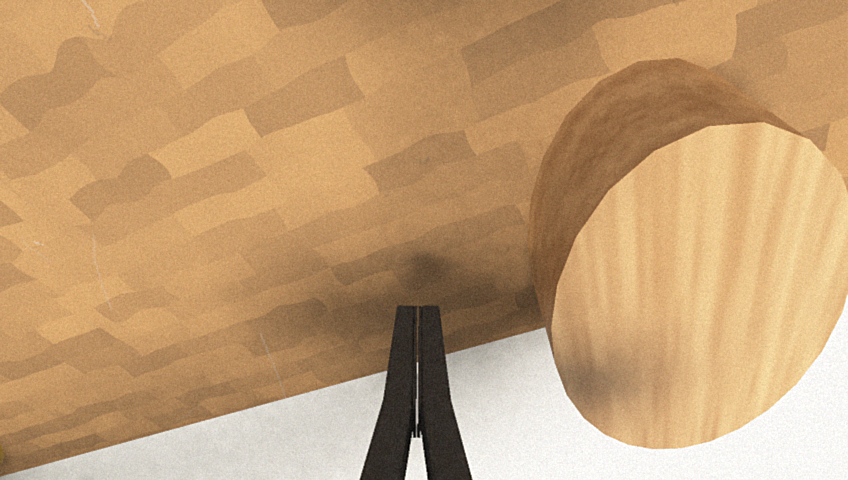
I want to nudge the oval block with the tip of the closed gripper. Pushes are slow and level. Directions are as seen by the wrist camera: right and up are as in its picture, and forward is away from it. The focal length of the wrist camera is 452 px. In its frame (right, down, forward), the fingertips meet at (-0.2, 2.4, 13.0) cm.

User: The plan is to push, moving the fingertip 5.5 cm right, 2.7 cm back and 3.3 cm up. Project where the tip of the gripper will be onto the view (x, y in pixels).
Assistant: (657, 203)

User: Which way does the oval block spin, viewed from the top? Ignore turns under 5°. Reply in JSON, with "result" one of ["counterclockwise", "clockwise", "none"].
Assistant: {"result": "clockwise"}
